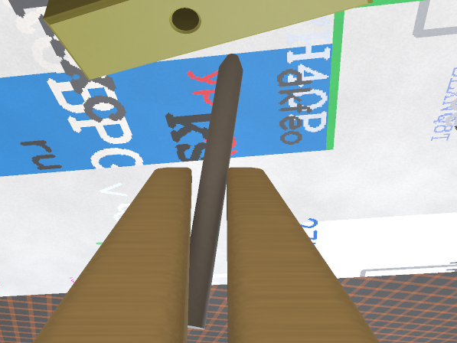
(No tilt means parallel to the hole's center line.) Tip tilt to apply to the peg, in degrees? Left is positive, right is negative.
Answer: +8°
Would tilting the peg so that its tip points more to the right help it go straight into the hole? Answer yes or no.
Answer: no
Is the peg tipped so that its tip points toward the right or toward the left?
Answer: Its tip points toward the right.
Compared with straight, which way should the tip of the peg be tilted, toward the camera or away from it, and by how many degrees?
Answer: Away from the camera, 15°
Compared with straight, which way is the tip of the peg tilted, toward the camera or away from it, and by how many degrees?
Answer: Toward the camera, 15°
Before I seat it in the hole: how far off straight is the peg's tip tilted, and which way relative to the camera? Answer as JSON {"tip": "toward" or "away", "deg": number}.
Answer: {"tip": "toward", "deg": 15}
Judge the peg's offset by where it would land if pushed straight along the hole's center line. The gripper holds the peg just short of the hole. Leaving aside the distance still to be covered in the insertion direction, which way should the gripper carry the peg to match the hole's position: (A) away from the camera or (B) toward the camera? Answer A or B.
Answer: B
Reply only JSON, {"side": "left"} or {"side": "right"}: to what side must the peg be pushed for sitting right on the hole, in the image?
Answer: {"side": "left"}
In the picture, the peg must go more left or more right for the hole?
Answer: More left
